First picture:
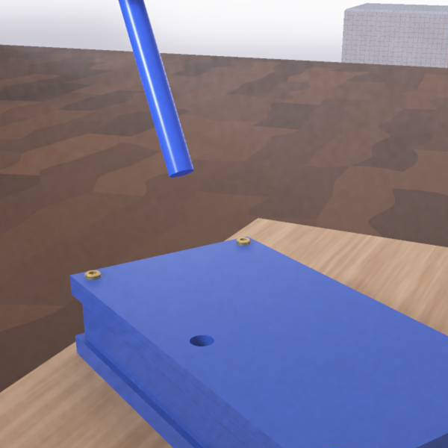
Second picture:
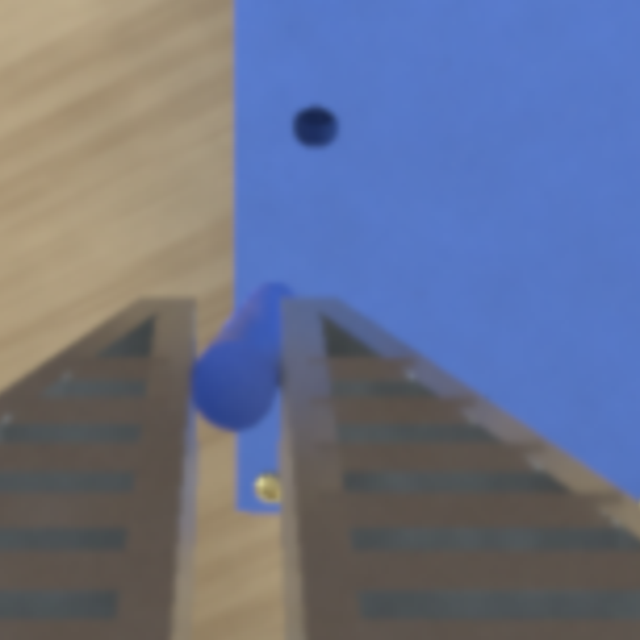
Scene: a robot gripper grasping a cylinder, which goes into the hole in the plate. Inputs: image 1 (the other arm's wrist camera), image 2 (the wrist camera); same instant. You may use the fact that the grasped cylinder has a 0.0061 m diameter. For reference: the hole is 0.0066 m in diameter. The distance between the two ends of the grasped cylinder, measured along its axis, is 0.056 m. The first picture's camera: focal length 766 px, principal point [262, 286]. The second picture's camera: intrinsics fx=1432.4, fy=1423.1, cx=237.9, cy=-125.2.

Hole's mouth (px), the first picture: [201, 340]
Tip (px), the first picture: [181, 173]
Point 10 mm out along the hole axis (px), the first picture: [201, 306]
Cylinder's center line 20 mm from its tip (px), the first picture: [158, 95]
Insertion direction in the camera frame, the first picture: [-0.02, 0.92, 0.39]
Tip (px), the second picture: [272, 311]
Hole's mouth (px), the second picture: [315, 127]
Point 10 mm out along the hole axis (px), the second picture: [313, 163]
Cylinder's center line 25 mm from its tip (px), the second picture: [259, 336]
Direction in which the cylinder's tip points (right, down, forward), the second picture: [0.07, 0.20, 0.98]
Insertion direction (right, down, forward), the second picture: [0.07, -0.31, 0.95]
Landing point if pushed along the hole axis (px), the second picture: [289, 113]
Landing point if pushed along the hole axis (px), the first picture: [186, 341]

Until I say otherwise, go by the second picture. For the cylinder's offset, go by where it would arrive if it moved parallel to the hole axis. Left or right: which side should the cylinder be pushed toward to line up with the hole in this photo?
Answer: right

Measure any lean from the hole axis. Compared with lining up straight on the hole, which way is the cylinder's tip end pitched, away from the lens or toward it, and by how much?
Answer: Away from the lens, 30°

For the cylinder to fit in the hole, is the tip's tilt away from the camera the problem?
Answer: Yes

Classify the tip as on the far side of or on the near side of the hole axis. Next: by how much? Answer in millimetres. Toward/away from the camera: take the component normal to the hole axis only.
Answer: 2 mm to the near side

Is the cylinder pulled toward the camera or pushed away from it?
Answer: pulled

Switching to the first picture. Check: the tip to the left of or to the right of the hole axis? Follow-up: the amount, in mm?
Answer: 4 mm left
